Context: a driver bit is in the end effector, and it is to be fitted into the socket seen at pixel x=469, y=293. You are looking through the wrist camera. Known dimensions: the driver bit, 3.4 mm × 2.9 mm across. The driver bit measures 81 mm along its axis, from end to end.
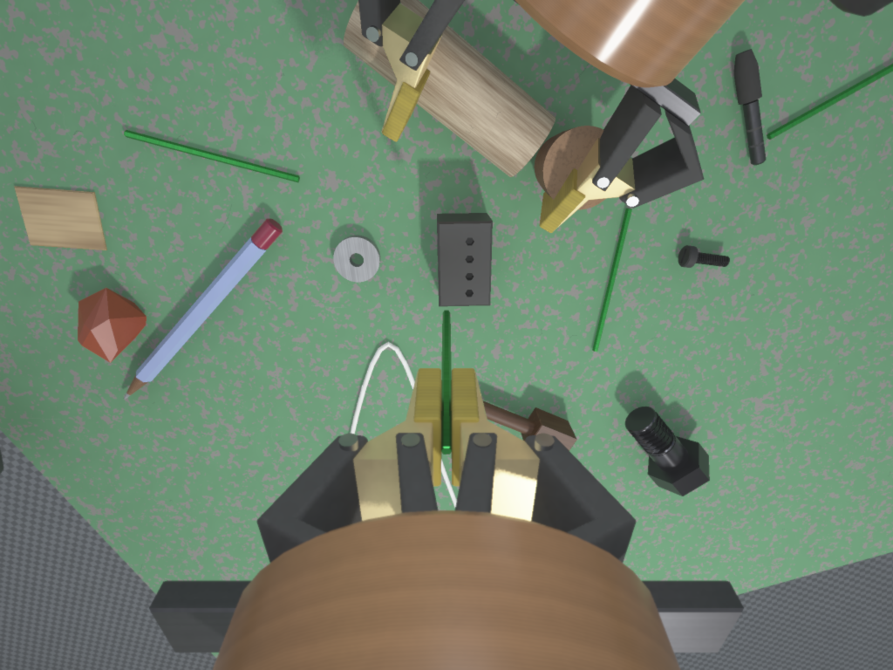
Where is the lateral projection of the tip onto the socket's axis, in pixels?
[474, 316]
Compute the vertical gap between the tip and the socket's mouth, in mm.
31.3
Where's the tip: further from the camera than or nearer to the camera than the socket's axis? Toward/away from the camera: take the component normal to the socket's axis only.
Nearer
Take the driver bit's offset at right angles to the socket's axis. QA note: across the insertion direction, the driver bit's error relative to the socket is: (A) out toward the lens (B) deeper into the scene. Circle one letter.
A
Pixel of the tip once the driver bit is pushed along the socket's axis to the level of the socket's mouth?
[444, 290]
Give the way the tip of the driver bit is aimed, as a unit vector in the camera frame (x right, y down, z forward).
[0.00, -0.52, 0.86]
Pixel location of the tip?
[446, 312]
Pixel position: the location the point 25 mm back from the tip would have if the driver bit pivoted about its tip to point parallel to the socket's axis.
[448, 336]
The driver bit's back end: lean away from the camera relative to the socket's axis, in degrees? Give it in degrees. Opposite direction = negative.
7
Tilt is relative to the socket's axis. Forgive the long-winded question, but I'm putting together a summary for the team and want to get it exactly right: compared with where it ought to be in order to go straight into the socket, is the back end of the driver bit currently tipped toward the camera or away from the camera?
Away
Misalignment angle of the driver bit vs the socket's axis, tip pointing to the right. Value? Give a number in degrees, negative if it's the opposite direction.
3
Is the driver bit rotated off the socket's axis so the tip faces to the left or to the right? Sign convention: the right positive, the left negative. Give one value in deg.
3
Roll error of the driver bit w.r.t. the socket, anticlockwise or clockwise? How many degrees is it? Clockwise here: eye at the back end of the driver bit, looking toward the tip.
Hard to tell from this view: probably between 18° clockwise and 18° anticlockwise. I'd look again from closer, or from another side.
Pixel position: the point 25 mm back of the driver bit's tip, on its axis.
[446, 344]
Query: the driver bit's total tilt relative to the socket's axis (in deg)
8
